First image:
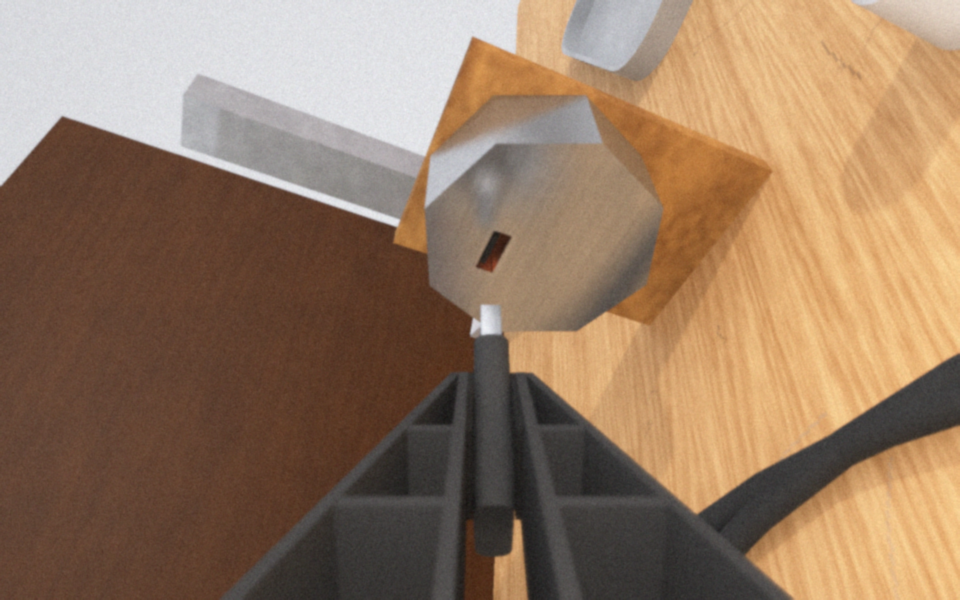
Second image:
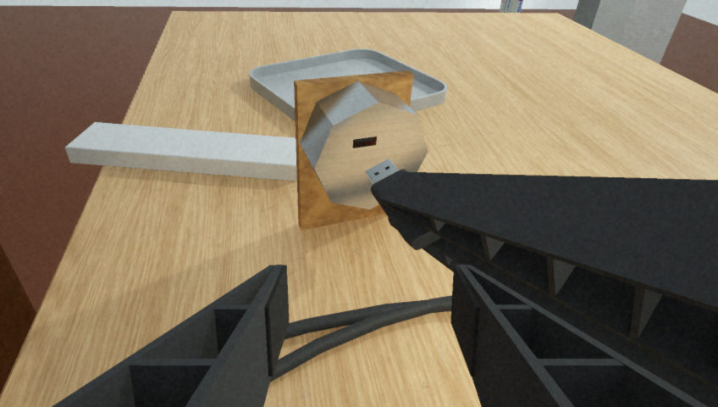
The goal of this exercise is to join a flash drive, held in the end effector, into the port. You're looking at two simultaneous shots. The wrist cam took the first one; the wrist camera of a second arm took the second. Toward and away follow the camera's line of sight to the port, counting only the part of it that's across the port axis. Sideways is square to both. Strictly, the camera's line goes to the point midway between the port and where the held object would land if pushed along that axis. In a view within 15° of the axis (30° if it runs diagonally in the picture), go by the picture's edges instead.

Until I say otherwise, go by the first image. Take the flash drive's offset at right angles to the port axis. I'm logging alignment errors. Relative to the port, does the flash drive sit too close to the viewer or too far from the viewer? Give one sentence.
It sits too far from the viewer.
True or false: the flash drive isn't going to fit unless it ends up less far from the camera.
True
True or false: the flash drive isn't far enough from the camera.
False
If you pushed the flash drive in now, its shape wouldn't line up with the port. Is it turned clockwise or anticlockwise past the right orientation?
It's turned anticlockwise past it.
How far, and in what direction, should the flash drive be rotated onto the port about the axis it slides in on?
23 degrees clockwise
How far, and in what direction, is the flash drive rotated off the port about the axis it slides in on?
23 degrees counterclockwise
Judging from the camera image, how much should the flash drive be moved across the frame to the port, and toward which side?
1 mm toward the right
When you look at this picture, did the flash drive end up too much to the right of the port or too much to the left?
left
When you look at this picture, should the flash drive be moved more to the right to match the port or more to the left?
right
